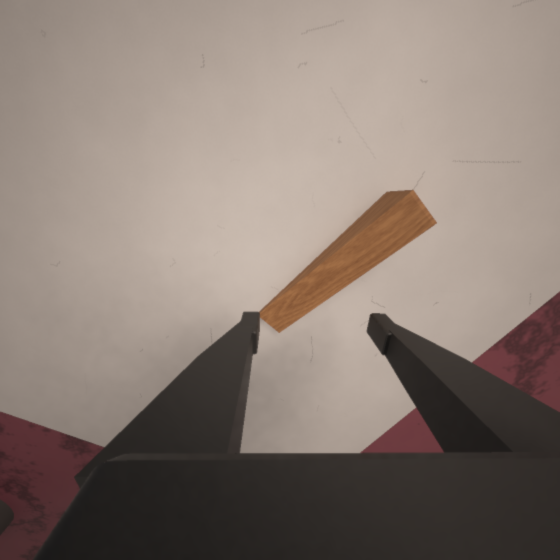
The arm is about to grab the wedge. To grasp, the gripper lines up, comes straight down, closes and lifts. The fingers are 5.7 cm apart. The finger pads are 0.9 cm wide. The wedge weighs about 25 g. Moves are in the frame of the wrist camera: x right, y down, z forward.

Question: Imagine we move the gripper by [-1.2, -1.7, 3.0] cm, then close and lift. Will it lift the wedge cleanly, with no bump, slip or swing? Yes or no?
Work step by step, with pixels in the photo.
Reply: Open fingertips: [246, 287] and [331, 289]
Their height above the table: 1.0 cm
Way in: a finger hits the wedge at [346, 285].
Answer: No
